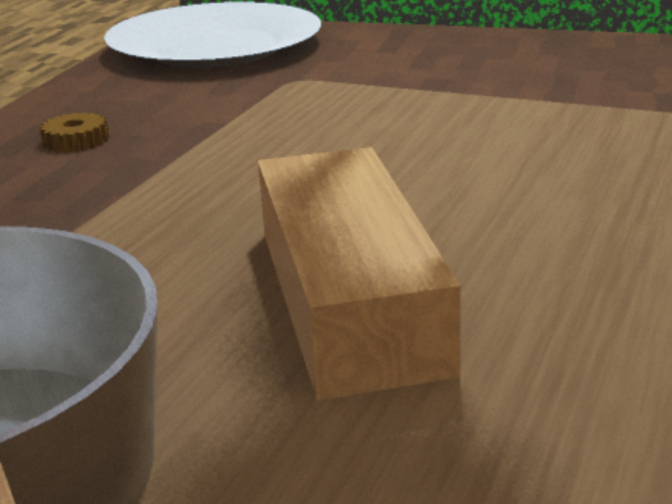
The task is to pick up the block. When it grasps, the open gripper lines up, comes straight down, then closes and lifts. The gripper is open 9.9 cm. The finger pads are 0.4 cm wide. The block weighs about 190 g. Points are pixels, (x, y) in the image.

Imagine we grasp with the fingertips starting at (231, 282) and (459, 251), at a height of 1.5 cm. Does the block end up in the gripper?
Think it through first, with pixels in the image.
Way in: clear.
The fingers overlap it by 2.4 cm from their tips.
Width at the pads: 5.4 cm
Once gripped, the pads press on it head-on.
Weight: about 190 g
Center of mass: (348, 257), 0.2 cm horizontally from the middle of where it's gripped
The pads can hold that.
Answer: Yes.
